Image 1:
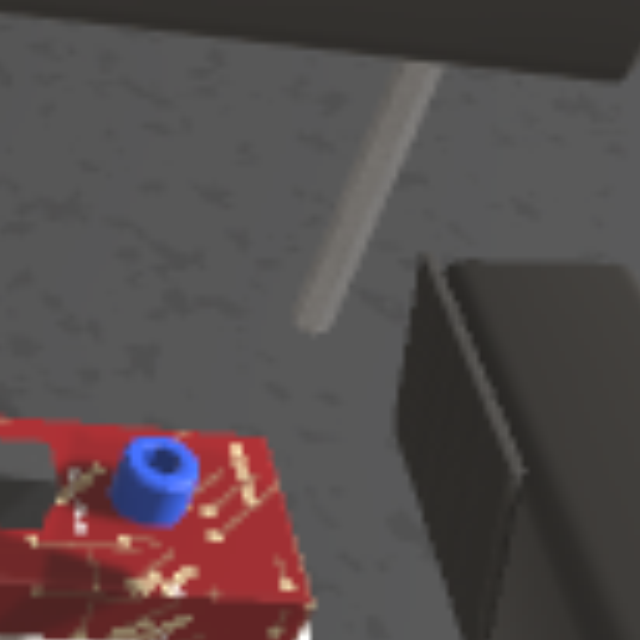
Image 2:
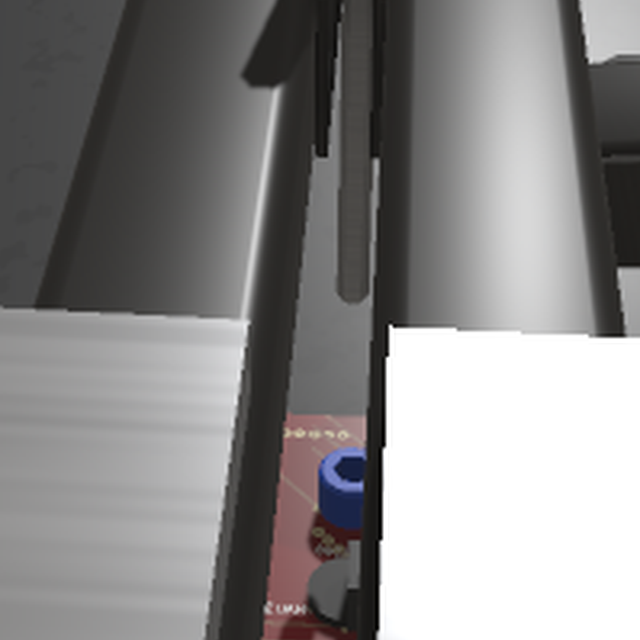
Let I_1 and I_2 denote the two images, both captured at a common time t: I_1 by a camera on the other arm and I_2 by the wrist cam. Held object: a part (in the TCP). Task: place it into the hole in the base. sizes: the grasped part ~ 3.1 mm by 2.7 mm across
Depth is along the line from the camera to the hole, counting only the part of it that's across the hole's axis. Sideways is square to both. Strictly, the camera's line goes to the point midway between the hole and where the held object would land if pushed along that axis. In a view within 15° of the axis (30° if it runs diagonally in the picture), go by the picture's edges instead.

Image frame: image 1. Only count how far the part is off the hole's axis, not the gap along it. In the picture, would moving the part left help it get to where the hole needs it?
Yes

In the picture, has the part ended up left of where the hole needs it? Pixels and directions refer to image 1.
No

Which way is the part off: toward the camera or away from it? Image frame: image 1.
Away from the camera, 3.5 mm.

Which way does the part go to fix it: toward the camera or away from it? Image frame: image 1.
Toward the camera, 3.5 mm.
